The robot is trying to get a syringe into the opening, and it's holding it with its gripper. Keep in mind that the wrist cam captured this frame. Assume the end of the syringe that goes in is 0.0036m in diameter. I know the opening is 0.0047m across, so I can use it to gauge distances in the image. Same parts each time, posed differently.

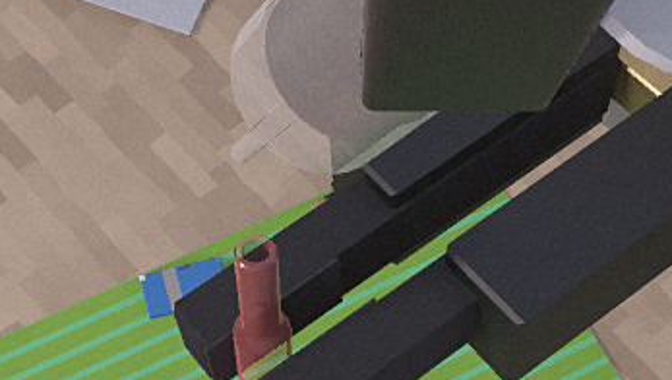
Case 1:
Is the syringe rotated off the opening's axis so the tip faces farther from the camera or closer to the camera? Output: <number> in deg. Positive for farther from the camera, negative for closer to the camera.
18
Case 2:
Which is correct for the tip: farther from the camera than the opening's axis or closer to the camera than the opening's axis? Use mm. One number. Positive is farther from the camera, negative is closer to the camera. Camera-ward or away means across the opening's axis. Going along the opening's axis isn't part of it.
-0.1

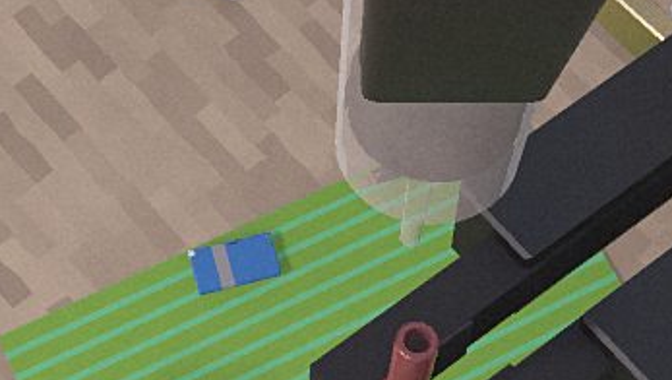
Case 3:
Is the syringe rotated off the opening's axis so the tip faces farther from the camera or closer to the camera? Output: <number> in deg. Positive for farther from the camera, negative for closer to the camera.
0
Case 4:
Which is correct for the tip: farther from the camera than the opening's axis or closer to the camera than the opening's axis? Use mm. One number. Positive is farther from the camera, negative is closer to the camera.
2.8

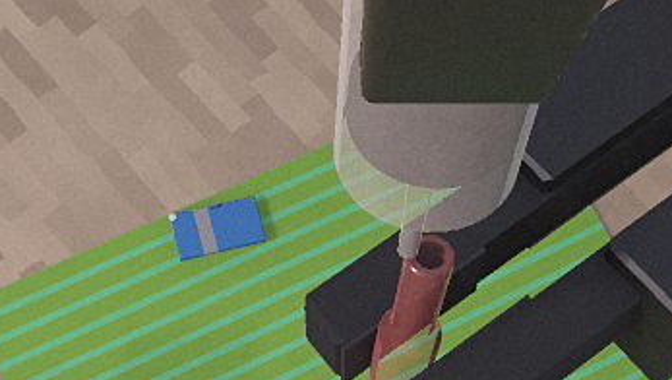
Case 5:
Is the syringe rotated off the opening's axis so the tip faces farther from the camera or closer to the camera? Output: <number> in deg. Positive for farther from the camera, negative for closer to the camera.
-1
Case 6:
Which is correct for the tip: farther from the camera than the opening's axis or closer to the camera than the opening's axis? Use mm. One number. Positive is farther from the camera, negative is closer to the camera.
-0.9

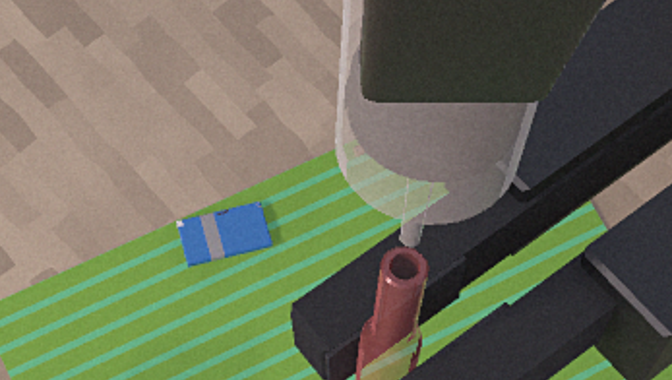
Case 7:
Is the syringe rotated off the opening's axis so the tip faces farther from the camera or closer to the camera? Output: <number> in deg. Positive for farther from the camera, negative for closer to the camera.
0
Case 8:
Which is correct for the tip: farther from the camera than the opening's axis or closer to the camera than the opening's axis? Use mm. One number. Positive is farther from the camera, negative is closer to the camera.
0.0

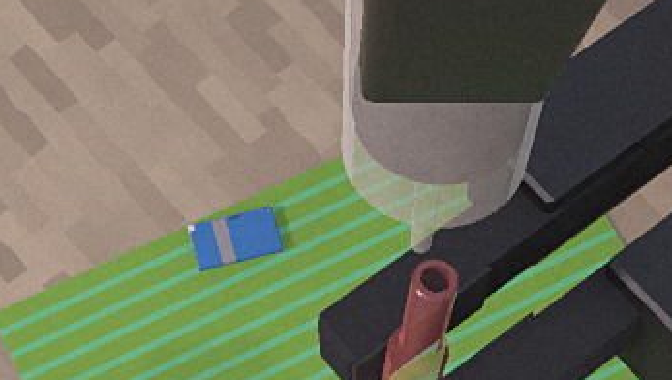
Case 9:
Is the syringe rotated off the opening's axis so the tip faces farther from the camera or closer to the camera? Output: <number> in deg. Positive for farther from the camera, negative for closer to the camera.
0
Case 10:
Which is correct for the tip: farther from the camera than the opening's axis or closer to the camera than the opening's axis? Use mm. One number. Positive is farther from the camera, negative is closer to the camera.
-0.9
